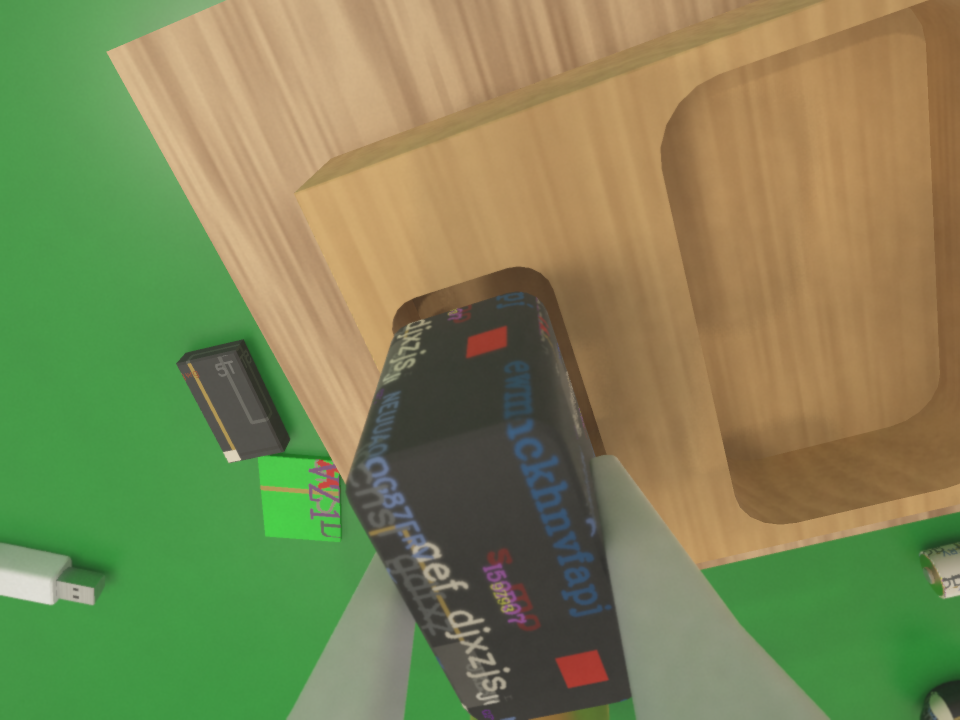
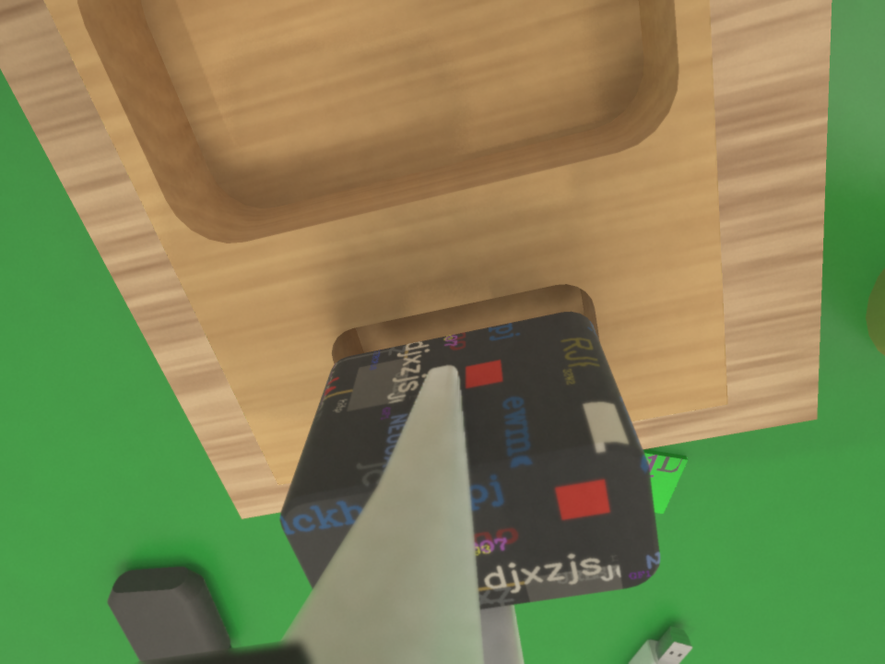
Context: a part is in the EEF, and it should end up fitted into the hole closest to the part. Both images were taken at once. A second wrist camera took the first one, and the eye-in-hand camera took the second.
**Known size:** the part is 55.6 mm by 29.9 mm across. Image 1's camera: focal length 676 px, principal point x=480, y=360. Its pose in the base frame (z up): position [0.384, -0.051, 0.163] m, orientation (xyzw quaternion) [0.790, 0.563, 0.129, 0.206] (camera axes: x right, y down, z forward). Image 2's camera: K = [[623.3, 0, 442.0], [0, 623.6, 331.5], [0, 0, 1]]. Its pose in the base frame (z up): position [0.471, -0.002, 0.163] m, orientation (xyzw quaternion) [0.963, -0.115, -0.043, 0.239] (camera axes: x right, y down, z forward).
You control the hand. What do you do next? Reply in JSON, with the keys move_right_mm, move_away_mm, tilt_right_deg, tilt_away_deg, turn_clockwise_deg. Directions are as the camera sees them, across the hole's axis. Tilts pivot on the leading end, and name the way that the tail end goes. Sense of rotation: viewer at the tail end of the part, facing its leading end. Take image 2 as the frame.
{"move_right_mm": 0.2, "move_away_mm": -0.4, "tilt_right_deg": 0, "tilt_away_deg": 0, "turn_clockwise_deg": 0}
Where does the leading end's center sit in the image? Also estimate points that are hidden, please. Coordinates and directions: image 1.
x=506, y=429
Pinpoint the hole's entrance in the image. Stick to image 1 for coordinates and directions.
x=508, y=407
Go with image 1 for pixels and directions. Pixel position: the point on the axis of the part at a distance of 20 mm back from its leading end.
x=507, y=494
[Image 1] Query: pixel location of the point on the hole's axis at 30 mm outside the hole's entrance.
x=509, y=502
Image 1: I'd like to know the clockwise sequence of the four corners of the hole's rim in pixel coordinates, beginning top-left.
x=380, y=308, x=542, y=256, x=619, y=493, x=480, y=528
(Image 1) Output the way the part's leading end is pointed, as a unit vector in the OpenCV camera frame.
[0.03, -0.47, 0.88]
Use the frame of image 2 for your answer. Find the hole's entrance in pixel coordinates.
x=469, y=370
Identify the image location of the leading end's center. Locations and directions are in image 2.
x=469, y=392
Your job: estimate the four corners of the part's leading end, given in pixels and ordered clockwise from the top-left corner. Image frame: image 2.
x=328, y=362, x=586, y=308, x=604, y=422, x=368, y=464
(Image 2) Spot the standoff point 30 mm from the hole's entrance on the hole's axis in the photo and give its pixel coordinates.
x=471, y=457
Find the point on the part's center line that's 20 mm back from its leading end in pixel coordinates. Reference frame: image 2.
x=470, y=453
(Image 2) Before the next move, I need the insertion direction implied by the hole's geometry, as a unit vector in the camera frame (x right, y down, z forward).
[0.03, -0.47, 0.88]
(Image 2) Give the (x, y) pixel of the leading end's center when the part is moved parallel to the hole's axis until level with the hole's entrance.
x=468, y=372
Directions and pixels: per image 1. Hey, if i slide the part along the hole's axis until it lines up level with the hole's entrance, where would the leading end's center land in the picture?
x=506, y=407
